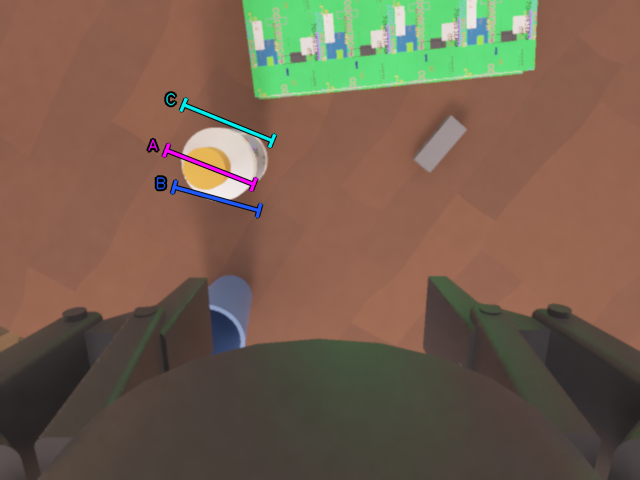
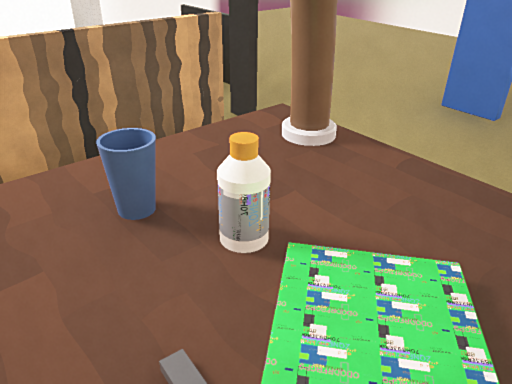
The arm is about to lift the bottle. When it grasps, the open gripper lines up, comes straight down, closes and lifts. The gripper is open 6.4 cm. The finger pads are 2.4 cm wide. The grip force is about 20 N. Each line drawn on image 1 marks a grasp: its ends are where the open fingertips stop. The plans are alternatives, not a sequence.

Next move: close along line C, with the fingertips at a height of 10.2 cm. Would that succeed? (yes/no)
no

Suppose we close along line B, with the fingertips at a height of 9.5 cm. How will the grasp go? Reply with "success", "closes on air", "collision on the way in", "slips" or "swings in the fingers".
slips
